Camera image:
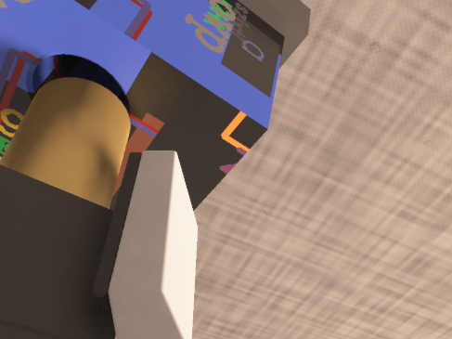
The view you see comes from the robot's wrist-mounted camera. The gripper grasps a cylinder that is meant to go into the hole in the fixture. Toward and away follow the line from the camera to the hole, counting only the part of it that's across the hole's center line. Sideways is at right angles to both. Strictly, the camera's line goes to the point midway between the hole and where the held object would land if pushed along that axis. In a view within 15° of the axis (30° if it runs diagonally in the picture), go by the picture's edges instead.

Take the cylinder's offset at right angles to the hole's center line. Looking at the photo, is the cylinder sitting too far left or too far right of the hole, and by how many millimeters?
Too far right, 2.8 mm
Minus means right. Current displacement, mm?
-2.8 mm
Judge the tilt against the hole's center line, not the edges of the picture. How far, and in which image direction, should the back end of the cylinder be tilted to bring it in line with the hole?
6° to the left
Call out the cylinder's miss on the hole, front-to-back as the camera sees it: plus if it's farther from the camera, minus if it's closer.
+1.2 mm
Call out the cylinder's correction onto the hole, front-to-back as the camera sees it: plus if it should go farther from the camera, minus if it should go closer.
-1.2 mm
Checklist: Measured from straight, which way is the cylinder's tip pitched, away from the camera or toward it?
The tip is pitched 6° away from the camera.
